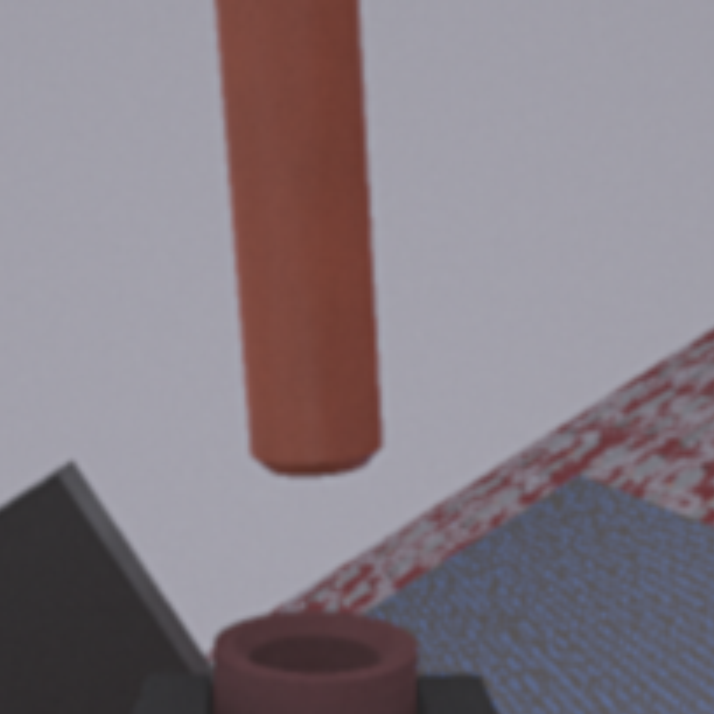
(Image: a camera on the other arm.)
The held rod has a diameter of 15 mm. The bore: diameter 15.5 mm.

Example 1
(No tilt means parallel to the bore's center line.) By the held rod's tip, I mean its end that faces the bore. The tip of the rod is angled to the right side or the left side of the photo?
It is angled to the right side.

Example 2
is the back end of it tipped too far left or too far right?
left

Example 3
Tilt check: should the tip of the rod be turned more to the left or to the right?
left
